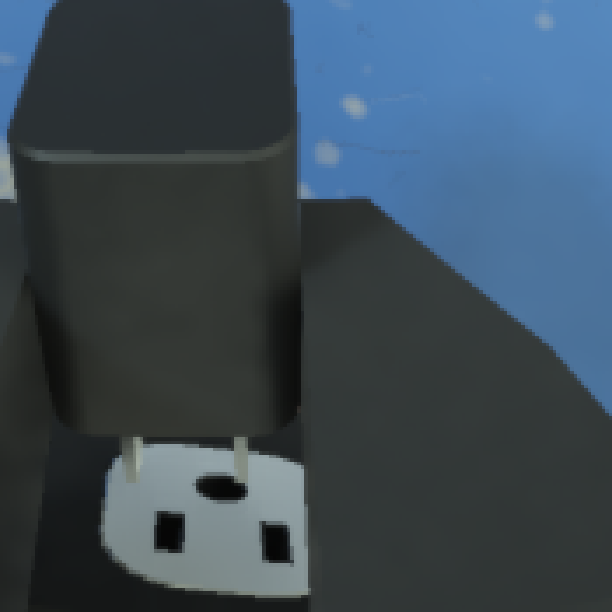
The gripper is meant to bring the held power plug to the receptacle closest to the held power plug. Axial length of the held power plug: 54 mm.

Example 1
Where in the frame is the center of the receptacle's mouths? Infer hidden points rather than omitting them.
(222, 513)
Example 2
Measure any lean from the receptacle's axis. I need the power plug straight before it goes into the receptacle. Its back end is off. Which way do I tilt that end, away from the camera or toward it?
Away from the camera.
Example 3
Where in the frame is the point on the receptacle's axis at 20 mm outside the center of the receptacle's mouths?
(247, 381)
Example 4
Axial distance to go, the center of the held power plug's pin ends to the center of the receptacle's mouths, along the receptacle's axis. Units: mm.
10 mm
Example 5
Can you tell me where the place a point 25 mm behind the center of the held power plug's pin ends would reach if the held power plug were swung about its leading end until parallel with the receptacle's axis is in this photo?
(220, 256)
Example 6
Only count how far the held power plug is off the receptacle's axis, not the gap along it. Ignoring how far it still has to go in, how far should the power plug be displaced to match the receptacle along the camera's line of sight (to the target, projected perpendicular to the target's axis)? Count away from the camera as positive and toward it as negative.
-2 mm
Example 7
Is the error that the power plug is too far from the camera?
Yes
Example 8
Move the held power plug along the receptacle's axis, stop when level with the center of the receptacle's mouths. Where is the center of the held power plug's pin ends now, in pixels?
(179, 495)
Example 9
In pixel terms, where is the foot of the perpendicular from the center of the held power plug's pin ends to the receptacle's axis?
(234, 452)
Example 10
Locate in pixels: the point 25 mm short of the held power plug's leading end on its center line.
(177, 286)
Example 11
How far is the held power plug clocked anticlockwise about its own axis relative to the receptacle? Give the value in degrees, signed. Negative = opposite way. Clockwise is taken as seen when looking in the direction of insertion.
-1
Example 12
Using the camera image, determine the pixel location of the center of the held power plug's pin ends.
(190, 434)
